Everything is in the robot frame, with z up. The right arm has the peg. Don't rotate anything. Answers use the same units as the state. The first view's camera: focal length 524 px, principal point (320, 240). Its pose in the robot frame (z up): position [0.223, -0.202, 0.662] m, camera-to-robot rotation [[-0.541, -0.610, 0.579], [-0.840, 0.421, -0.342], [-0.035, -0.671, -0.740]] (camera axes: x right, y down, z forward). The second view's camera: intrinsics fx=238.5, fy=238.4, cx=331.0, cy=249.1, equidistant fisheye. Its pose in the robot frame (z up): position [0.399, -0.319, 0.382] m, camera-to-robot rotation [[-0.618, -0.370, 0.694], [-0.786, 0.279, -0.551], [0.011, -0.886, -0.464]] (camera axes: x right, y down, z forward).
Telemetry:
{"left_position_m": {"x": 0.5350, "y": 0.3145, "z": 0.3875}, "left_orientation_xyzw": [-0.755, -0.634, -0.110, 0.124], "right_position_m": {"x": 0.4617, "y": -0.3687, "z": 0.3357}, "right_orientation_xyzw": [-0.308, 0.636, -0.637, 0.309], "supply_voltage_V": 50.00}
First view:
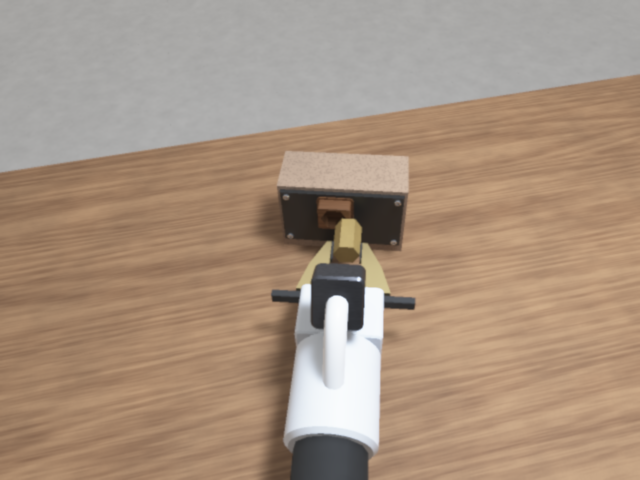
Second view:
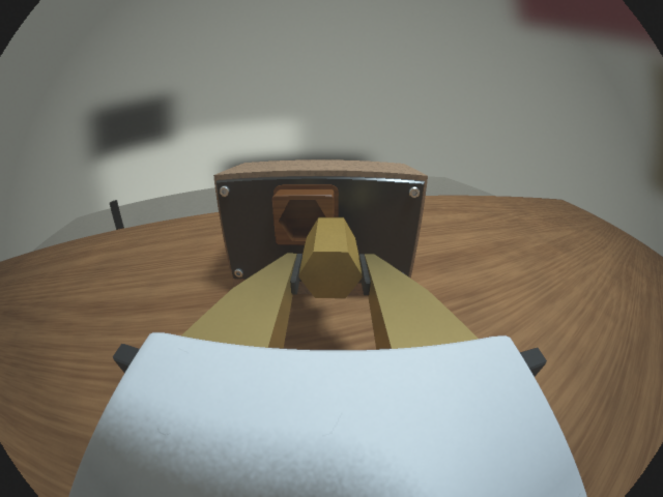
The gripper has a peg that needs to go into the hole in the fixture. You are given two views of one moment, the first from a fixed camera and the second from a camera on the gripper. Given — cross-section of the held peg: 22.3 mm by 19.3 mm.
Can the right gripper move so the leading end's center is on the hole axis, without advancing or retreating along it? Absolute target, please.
{"x": 0.4697, "y": -0.3590, "z": 0.3434}
